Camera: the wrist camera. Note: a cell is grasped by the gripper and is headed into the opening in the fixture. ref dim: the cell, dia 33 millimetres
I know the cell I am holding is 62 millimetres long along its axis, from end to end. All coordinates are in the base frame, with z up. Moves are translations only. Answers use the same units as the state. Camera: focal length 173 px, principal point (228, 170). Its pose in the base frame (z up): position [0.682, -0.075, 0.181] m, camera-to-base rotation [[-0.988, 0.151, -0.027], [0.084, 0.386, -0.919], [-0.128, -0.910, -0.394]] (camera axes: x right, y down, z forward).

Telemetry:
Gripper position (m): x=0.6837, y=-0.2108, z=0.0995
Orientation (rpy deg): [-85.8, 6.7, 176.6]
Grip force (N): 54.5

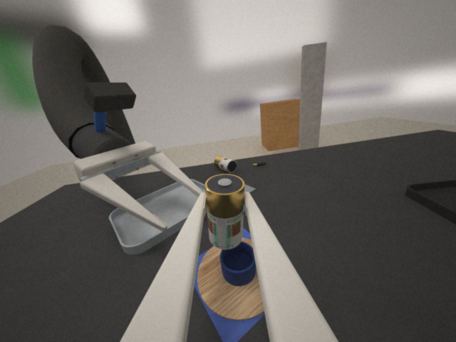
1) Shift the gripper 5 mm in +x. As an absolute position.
x=0.6887, y=-0.2108, z=0.0995
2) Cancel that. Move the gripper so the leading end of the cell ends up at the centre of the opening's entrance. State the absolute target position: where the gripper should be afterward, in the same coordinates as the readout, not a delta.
x=0.6750, y=-0.2092, z=0.0719
